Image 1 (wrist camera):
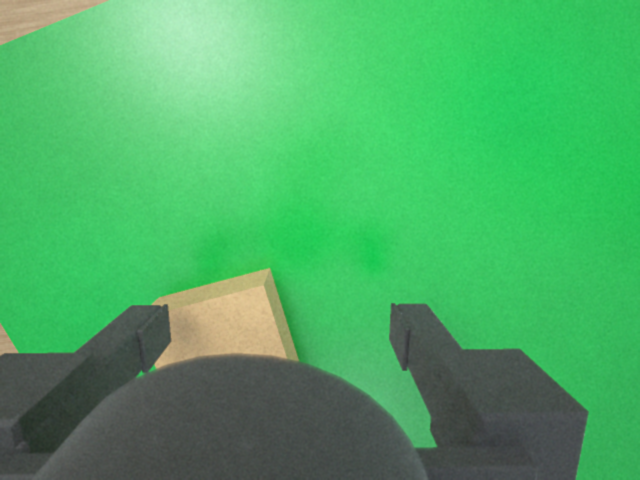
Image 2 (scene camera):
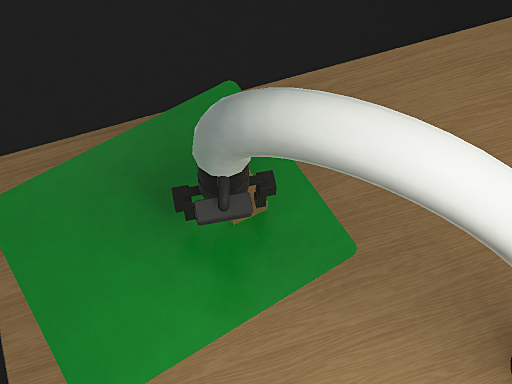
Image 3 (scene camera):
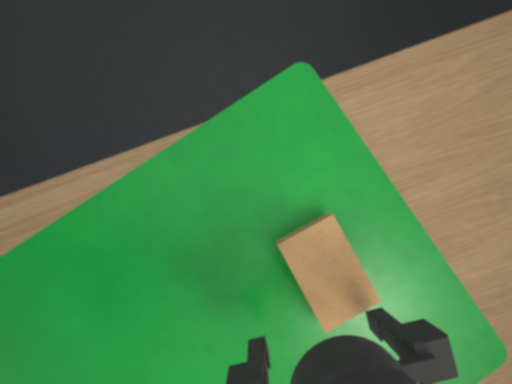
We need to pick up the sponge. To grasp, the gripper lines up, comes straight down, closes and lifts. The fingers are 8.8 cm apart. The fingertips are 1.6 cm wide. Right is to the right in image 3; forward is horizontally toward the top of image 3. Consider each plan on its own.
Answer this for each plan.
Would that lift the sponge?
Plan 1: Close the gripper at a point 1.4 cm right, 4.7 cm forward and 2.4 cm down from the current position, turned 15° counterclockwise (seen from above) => Yes
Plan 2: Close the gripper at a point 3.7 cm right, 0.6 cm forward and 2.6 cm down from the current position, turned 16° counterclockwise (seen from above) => Yes
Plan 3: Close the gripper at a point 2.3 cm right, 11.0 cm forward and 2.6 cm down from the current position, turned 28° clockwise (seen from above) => No
